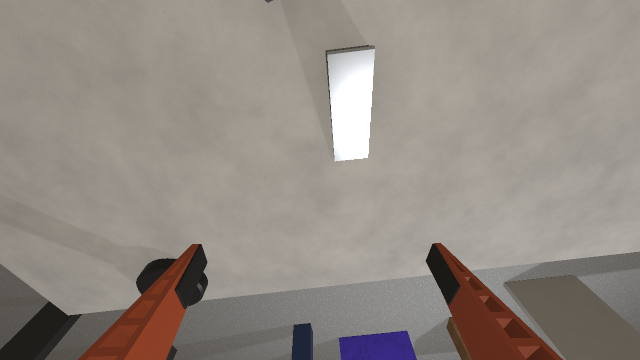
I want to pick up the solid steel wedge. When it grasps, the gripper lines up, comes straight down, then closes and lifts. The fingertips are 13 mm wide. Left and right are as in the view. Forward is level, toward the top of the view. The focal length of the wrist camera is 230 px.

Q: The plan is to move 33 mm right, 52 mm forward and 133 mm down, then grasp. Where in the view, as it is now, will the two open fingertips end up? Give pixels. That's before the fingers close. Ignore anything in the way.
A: (289, 86) and (413, 89)

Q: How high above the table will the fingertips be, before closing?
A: 14 mm

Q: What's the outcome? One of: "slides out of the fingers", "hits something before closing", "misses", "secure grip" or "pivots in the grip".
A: secure grip
